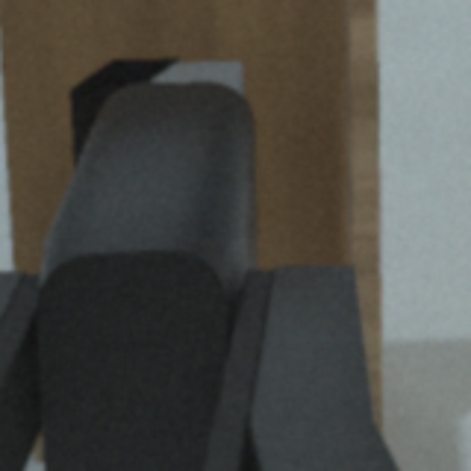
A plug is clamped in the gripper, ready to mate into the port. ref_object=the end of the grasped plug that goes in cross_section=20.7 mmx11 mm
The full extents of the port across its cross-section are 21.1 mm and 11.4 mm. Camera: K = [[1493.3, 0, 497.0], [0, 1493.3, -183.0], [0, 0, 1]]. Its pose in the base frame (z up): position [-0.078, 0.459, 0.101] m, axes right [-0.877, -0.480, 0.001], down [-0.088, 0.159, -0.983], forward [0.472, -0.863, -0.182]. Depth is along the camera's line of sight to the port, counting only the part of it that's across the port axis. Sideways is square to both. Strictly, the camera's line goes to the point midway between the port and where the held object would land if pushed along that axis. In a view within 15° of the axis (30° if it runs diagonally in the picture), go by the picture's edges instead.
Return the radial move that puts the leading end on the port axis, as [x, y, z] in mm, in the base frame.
[5.5, 3.4, 0.2]

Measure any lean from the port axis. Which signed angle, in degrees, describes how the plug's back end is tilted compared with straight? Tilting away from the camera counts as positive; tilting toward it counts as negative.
-3°

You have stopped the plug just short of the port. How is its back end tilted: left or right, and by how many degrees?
Right, 2°

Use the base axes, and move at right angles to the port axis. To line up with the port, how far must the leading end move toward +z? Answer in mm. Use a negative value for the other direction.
0.2

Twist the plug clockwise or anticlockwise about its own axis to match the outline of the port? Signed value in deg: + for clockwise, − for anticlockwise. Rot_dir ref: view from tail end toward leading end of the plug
0

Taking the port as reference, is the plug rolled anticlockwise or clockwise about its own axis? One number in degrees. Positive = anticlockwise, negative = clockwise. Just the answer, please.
0

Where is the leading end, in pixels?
(190, 158)

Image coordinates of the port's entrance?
(128, 155)

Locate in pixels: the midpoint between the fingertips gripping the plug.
(152, 326)

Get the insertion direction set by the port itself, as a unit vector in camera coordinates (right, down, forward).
[-0.06, -0.18, 0.98]

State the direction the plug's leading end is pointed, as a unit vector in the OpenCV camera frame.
[-0.12, -0.15, 0.98]

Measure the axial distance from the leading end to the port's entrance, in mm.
0.7 mm

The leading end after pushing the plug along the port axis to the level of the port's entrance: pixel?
(191, 155)

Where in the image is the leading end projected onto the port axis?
(127, 158)

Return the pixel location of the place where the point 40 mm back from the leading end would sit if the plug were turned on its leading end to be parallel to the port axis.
(116, 368)

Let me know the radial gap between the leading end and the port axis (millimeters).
6.4 mm
